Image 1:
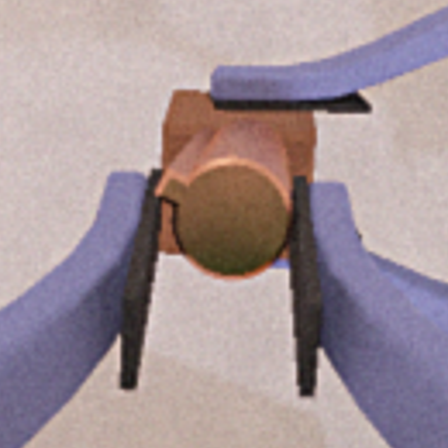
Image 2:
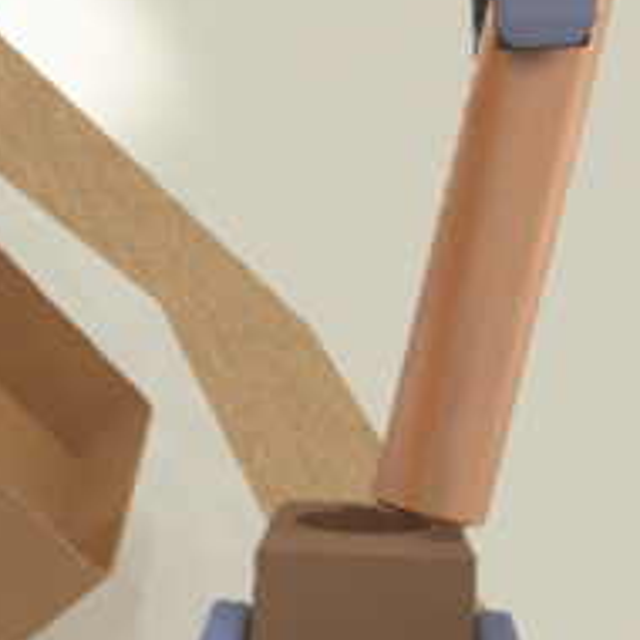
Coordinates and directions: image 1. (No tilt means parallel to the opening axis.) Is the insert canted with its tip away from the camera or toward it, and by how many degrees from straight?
Tip away from the camera, 11°

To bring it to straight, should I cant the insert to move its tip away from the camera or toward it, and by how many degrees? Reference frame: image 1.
Tip toward the camera, 11°

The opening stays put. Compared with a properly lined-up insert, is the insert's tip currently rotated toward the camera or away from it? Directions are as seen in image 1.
The tip is rotated 11° away from the camera.

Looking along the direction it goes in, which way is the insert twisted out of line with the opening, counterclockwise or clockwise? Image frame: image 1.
It's twisted 24° clockwise out of line.

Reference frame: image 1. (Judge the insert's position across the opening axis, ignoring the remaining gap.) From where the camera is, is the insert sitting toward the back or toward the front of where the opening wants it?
front

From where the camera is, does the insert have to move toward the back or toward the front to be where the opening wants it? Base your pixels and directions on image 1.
back

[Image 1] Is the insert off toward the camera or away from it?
toward
